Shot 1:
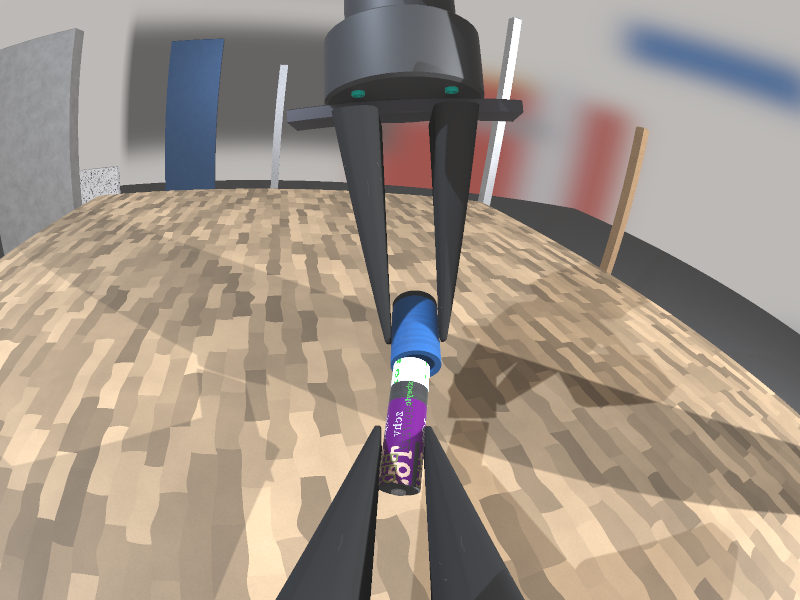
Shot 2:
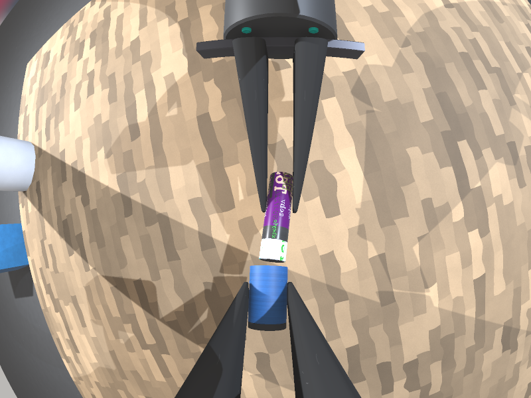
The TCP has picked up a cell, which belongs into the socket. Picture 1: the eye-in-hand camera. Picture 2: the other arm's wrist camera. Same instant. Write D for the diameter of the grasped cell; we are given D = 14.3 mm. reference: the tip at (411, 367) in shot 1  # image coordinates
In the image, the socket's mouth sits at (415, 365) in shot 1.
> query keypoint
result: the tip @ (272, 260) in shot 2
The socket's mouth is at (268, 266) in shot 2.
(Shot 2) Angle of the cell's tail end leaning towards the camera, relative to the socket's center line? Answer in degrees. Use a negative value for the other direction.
-1
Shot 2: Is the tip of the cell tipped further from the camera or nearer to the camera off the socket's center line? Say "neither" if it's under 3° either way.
neither
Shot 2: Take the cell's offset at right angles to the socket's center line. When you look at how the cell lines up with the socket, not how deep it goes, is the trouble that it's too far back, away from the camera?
No
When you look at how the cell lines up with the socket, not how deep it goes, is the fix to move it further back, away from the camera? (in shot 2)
Yes
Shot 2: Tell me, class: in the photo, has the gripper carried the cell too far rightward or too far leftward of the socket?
It has carried it too far rightward.
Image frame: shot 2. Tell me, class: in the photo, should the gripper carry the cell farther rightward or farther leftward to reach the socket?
It should carry it farther leftward.
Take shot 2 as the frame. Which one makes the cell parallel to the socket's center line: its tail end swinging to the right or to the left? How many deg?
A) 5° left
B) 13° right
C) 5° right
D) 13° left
A
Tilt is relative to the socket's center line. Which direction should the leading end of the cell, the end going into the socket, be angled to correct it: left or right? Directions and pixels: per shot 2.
right
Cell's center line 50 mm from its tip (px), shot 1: (398, 490)
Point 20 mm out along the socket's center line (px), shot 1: (416, 408)
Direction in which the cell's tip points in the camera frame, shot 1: [0.10, -0.72, 0.69]
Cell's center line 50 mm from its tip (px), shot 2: (281, 176)
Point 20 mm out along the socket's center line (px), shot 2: (269, 231)
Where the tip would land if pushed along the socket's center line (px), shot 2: (271, 266)
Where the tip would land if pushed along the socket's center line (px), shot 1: (411, 360)
